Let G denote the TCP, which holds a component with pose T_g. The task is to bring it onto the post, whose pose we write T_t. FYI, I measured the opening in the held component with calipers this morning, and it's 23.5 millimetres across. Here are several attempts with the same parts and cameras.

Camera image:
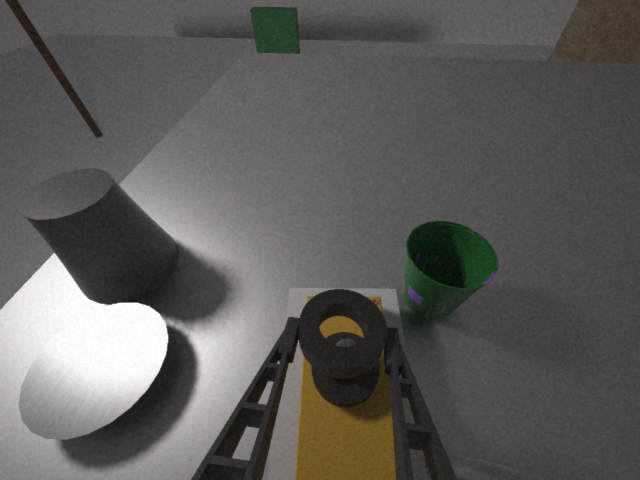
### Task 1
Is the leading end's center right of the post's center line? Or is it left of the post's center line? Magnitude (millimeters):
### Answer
left, 4 mm

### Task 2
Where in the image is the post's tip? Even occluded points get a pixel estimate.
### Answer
(347, 350)

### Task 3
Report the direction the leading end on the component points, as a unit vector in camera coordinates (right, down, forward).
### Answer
[-0.08, 0.74, 0.67]

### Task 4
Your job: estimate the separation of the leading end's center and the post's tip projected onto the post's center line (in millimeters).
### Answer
18 mm

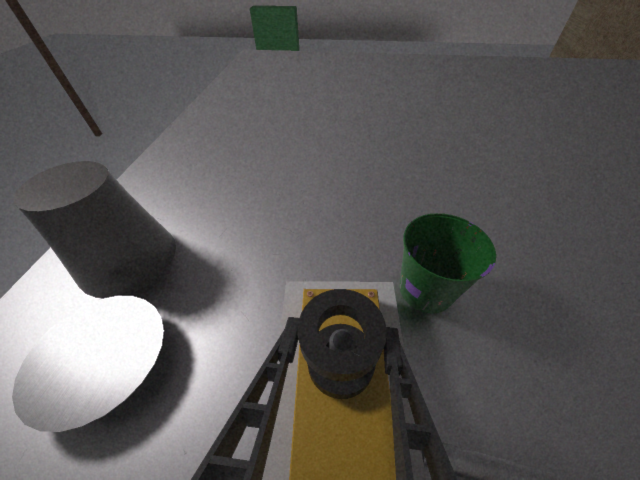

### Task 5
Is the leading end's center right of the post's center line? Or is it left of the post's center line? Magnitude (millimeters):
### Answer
left, 1 mm

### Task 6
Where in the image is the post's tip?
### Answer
(342, 340)

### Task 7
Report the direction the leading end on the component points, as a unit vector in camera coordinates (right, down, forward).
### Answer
[0.01, 0.65, 0.76]

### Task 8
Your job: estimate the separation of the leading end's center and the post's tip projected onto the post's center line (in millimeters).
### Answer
12 mm
